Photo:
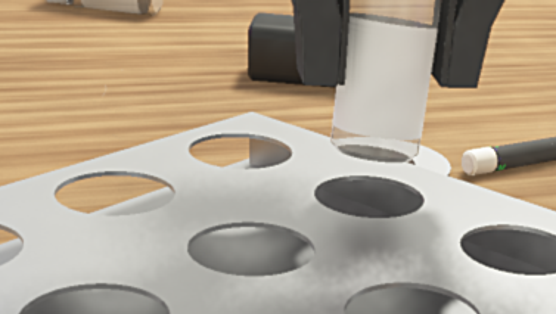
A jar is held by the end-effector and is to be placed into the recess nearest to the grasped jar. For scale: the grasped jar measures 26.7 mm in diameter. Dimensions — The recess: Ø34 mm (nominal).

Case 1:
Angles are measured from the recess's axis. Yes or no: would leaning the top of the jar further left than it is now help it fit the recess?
yes

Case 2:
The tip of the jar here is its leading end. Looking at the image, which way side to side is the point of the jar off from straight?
Left

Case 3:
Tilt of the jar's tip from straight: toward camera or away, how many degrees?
Toward, 8°
